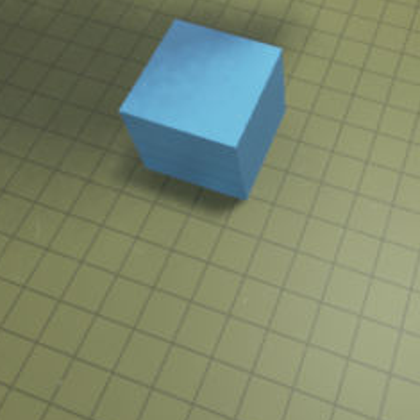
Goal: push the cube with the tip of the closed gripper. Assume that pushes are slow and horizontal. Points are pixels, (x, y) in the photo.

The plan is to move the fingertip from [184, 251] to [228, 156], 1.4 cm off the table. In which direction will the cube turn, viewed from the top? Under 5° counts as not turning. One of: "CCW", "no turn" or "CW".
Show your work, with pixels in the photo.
In the photo, it goes mostly up.
The center of mass is at [211, 110]. Projected to the push's height, it's at [214, 123].
The push's line passes right of the center of mass.
Pushing up, right of the center of mass, turns it counterclockwise.
Answer: CCW
